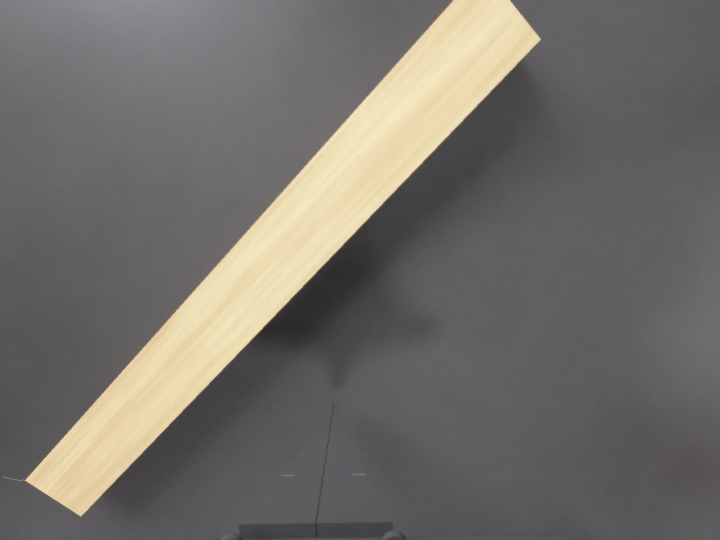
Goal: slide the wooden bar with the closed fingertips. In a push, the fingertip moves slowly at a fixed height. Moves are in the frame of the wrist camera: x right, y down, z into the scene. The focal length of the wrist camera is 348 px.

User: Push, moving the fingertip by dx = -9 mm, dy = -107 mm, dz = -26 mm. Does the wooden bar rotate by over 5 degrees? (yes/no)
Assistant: yes

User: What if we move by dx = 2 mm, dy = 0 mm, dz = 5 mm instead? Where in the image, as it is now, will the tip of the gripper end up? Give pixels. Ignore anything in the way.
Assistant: [340, 403]

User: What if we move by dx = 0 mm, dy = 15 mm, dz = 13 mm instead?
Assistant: [336, 431]

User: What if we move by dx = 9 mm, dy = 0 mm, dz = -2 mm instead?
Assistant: [356, 411]

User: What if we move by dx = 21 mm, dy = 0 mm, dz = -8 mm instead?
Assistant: [389, 418]
